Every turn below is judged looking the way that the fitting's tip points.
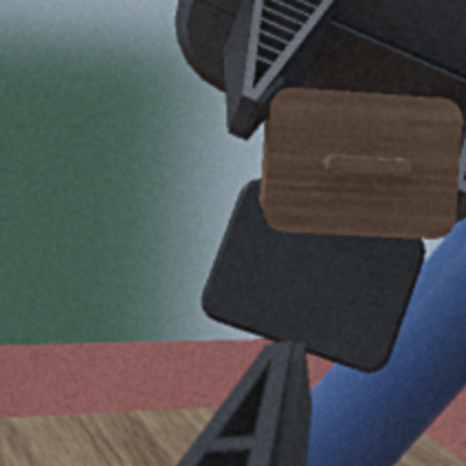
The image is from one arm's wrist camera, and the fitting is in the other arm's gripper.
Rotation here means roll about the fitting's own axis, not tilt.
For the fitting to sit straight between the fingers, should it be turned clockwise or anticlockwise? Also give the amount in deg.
20° anticlockwise
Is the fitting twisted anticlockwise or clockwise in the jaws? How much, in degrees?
20° clockwise
